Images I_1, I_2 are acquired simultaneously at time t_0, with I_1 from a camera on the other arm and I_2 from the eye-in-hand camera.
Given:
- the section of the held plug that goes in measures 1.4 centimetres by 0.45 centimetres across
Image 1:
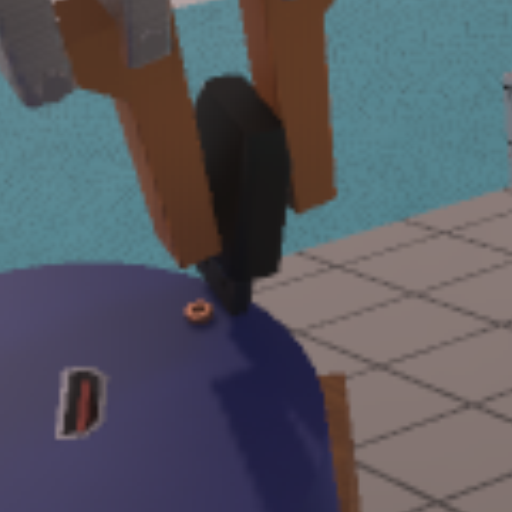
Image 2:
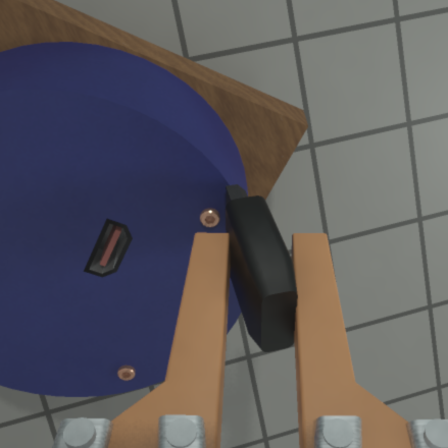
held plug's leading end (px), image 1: (225, 288)
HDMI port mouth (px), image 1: (82, 401)
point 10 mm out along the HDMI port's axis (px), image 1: (70, 351)
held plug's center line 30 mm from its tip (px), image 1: (241, 131)
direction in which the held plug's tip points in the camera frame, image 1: [-0.07, 0.75, 0.66]
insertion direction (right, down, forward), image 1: [0.15, 0.75, 0.65]
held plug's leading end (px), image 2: (235, 208)
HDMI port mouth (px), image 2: (109, 250)
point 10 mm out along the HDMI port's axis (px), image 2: (103, 277)
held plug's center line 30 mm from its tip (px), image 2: (271, 303)
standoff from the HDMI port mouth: 0.0010 m
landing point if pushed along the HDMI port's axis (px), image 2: (235, 205)
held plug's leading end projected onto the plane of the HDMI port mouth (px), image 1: (226, 293)
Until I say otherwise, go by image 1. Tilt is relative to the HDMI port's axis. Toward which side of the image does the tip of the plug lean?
Left
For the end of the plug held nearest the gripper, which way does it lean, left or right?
right
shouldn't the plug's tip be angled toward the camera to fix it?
yes
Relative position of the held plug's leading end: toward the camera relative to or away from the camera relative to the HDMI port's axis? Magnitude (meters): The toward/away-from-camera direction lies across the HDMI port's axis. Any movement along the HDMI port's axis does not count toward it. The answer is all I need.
away, 0.0194 m
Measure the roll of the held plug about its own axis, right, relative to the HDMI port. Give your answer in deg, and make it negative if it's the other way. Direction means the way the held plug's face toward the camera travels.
+27
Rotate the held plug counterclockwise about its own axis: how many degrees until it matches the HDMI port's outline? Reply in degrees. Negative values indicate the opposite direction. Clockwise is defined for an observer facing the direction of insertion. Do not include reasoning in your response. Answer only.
-27
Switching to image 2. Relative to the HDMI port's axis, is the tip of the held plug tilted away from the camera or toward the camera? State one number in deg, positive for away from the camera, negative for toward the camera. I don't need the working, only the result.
-4
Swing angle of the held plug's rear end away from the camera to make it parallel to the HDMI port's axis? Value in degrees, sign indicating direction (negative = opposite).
-4
